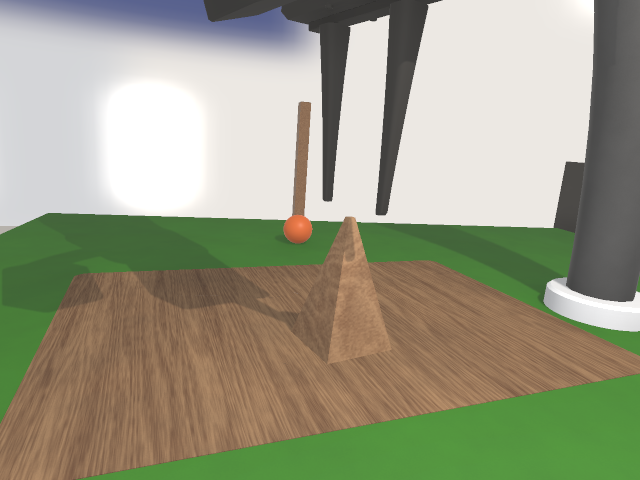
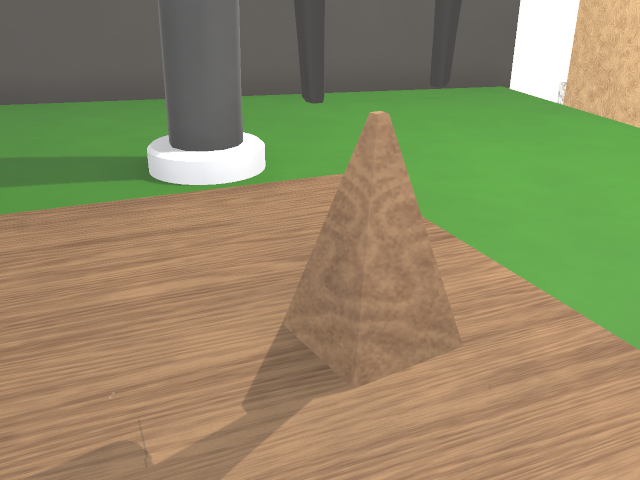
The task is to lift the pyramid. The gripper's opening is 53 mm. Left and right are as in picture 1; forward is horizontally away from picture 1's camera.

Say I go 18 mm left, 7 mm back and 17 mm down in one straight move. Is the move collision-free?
Yes
